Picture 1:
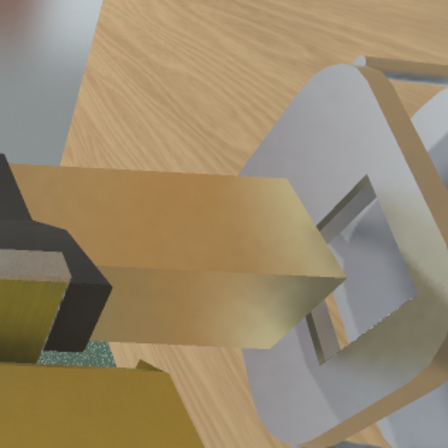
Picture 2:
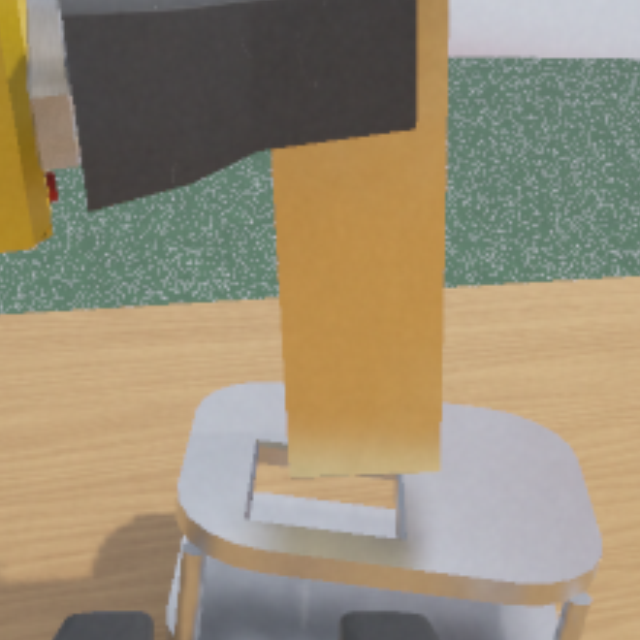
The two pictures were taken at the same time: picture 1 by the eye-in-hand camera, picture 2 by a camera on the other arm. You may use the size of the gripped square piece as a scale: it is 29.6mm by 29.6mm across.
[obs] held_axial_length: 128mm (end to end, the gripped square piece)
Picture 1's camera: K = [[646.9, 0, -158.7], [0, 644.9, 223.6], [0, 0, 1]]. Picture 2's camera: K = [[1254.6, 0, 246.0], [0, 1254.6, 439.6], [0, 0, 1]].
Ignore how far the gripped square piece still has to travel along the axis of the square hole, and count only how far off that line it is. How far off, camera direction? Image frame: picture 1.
9.5 mm too far from the camera.

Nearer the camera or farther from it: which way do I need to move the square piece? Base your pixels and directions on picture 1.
Nearer the camera.

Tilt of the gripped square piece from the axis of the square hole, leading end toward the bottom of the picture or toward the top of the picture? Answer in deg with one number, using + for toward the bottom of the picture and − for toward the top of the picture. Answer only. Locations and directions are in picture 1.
-5

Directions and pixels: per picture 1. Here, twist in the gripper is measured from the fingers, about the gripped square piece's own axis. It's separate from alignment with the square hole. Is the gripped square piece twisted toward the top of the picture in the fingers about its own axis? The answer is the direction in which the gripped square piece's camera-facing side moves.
No

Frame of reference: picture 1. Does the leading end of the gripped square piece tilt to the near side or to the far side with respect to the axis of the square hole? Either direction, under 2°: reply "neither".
Far side

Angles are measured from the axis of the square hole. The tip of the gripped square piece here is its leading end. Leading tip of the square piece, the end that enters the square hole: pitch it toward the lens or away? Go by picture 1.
Toward the lens

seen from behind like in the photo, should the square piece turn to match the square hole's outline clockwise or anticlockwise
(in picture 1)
clockwise

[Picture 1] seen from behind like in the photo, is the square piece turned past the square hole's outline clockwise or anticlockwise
anticlockwise
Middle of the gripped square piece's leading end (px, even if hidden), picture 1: [281, 264]
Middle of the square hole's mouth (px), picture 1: [342, 271]
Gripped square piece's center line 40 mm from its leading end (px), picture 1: [118, 256]
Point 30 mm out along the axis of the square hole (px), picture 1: [204, 251]
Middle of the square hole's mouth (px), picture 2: [327, 487]
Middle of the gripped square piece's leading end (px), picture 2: [360, 438]
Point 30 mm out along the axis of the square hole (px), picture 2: [347, 355]
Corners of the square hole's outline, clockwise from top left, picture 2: [260, 442], [397, 459], [401, 536], [249, 517]
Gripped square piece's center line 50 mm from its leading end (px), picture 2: [356, 210]
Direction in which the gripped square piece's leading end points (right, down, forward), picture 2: [0.06, 0.85, 0.52]
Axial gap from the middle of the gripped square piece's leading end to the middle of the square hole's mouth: 0.0080 m
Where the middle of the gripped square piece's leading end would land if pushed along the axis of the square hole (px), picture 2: [355, 471]
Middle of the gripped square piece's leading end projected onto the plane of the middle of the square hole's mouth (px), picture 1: [316, 269]
